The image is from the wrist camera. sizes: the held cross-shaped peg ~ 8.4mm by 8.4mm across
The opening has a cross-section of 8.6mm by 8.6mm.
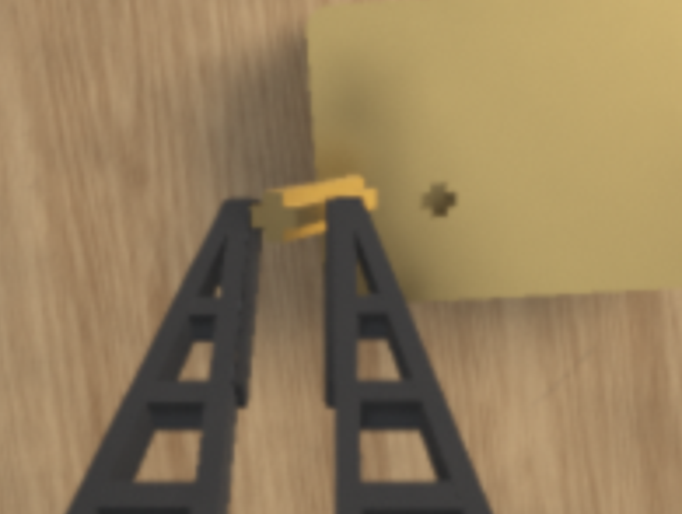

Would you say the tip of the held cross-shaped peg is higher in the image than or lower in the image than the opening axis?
Higher
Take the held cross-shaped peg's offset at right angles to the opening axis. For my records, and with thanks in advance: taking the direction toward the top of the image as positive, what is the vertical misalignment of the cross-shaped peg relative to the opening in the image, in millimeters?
+4.8 mm
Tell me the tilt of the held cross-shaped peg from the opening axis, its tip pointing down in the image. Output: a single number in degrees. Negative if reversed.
1
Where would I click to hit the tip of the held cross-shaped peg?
(356, 197)
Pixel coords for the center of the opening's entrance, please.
(438, 200)
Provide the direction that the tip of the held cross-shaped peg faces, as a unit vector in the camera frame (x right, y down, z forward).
[0.43, -0.03, 0.90]
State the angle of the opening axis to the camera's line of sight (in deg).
8 deg
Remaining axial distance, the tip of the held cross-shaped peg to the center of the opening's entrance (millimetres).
Can't tell exactly when looking along the axis: probably 30 to 53 mm. A look from the side would settle it.
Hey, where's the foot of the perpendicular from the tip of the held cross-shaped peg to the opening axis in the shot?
(457, 222)
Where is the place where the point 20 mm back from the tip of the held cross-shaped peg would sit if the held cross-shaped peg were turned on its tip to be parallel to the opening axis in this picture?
(356, 209)
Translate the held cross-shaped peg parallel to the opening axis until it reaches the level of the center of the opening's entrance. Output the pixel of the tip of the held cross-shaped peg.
(355, 180)
